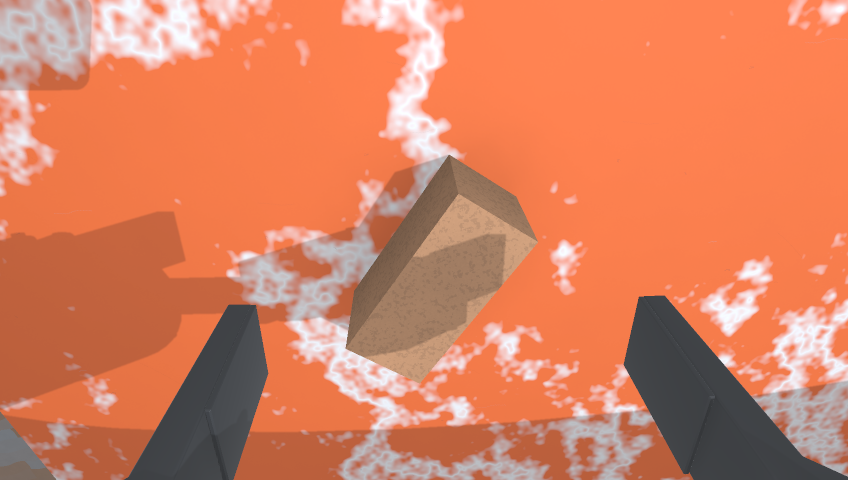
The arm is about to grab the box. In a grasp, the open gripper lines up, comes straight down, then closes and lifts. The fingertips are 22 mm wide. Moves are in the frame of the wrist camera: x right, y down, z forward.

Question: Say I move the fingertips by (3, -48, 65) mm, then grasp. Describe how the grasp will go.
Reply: It slips out as the fingers close.

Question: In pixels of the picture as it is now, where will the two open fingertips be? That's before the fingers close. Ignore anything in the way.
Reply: (324, 181) and (573, 177)

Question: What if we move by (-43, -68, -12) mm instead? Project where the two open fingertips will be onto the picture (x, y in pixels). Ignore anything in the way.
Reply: (63, 57) and (471, 54)

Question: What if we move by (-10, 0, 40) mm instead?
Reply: (269, 317) and (554, 310)

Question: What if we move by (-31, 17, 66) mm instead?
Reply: (234, 351) and (482, 345)

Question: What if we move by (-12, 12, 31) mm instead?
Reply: (254, 360) and (555, 352)

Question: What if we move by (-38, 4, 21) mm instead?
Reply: (157, 339) and (477, 332)

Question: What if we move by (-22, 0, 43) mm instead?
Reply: (236, 315) and (516, 309)

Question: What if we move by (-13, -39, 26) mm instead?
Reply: (246, 194) and (556, 190)
